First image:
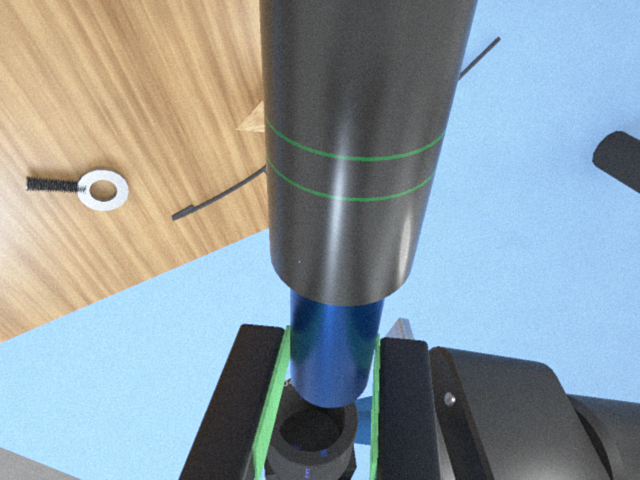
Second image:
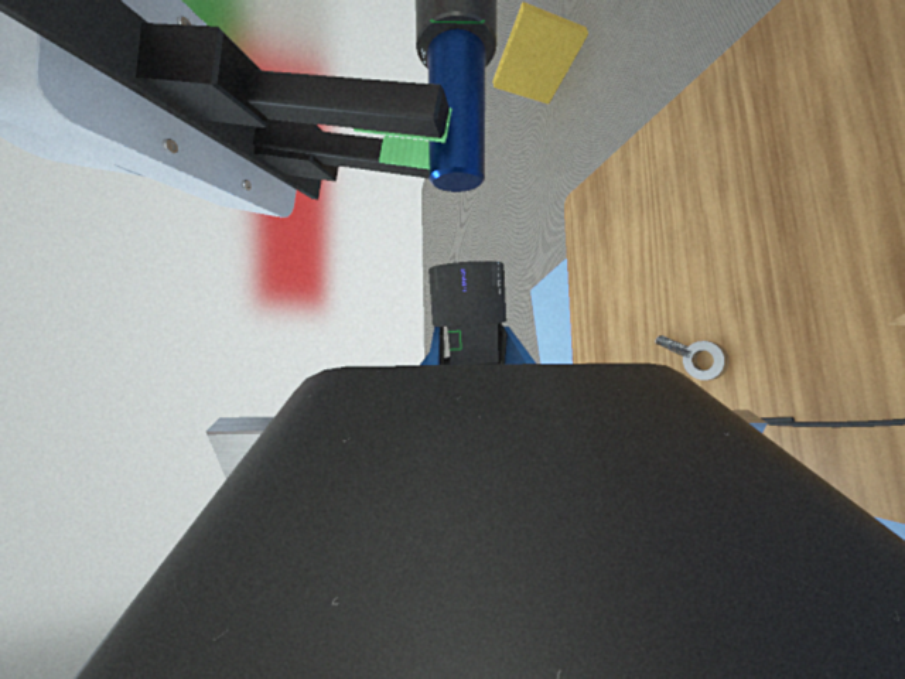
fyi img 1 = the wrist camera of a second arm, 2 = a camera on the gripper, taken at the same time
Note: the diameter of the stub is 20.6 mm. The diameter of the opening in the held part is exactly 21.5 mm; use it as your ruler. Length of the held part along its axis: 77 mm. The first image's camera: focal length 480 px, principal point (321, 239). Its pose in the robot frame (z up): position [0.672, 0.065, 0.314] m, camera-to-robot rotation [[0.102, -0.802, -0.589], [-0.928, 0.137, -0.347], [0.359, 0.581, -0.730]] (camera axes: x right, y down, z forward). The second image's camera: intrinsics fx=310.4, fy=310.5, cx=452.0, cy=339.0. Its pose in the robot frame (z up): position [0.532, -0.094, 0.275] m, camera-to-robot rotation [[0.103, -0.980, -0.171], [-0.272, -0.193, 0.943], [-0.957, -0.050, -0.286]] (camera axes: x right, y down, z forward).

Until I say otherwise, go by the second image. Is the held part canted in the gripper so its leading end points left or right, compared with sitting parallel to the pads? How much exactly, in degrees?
Left, 3.1°
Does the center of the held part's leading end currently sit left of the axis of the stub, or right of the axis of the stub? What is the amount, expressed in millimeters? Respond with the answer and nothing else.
Right, 3 mm
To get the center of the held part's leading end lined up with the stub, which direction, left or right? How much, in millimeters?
Left, 3 mm
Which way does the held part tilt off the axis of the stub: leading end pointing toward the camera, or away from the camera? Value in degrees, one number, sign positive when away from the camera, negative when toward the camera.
-0.2
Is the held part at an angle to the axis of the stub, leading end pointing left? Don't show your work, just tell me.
Yes
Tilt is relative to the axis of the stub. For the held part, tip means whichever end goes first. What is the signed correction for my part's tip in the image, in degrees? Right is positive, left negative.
3.1°
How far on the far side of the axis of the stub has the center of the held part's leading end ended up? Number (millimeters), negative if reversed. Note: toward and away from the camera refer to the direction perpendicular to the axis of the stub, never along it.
4
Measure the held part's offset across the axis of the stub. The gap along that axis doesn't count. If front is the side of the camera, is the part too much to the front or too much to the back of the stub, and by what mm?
Too much to the back, 4 mm.
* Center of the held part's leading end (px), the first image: (311, 416)
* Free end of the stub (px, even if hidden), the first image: (329, 373)
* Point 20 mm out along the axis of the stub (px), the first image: (325, 410)
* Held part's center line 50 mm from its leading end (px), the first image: (306, 472)
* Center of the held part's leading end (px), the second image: (466, 266)
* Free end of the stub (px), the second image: (457, 183)
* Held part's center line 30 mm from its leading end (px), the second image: (470, 342)
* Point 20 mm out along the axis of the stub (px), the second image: (457, 239)
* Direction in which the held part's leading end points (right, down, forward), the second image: [-0.06, -0.99, -0.10]
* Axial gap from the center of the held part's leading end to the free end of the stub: 30 mm
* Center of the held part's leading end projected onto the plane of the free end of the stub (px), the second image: (465, 187)
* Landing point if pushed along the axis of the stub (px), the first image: (314, 362)
